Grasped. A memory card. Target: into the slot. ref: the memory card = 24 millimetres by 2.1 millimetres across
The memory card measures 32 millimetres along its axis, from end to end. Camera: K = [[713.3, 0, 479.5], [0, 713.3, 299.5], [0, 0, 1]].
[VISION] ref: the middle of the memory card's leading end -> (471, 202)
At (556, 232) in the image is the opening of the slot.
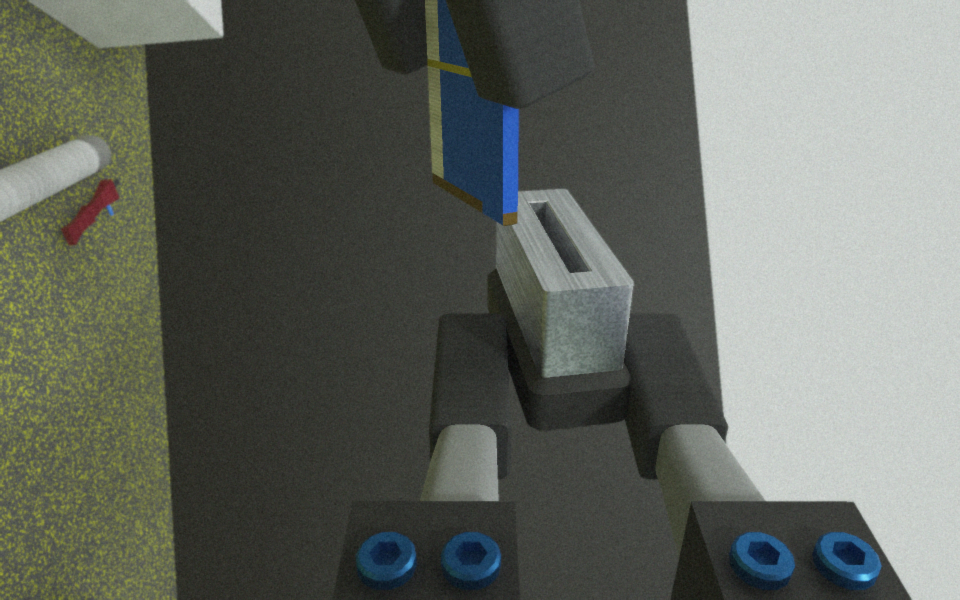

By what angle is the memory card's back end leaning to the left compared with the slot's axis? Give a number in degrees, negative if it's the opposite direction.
1

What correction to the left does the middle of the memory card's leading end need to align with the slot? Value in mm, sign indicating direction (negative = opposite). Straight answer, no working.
-12.7

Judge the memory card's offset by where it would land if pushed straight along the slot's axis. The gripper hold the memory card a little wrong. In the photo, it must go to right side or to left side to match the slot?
Right side

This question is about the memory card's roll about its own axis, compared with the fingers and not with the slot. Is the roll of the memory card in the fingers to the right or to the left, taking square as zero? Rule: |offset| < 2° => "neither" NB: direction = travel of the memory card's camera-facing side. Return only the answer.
neither
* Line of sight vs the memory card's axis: 73°

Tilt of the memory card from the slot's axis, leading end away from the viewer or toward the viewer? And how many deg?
6° toward

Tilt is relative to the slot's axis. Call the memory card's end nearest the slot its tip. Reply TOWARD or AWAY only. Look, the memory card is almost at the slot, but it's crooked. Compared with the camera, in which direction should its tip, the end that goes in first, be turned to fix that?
AWAY
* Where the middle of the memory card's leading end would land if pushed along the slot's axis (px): (471, 240)
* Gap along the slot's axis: 6.1 mm

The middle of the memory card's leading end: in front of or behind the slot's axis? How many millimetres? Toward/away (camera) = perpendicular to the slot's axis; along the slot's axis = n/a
3.4 mm in front
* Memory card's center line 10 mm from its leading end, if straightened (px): (470, 133)
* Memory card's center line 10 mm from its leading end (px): (469, 131)
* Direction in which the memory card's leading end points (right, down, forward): [0.01, 0.91, 0.41]

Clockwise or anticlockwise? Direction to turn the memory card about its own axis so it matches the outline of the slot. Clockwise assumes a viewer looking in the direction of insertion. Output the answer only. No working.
Clockwise

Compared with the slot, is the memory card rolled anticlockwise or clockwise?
Anticlockwise
